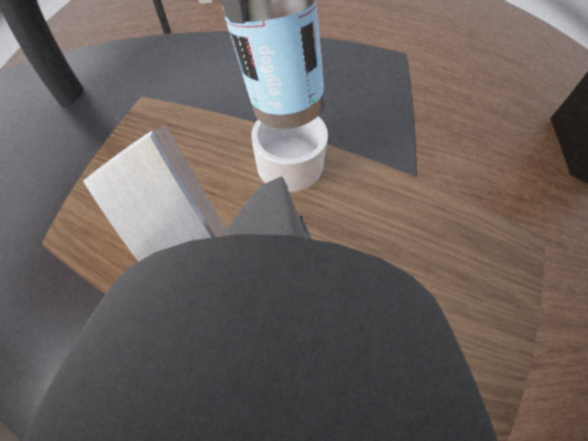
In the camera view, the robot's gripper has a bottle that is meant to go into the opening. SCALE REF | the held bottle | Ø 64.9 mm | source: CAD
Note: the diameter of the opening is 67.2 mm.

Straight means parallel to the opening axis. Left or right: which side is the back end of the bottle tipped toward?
Left
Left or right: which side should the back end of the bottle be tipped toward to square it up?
Right
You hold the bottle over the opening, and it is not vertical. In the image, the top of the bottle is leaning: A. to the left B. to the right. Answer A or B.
A
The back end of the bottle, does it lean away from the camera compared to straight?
Yes
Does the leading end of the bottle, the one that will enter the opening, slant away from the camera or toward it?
toward
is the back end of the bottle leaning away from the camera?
yes
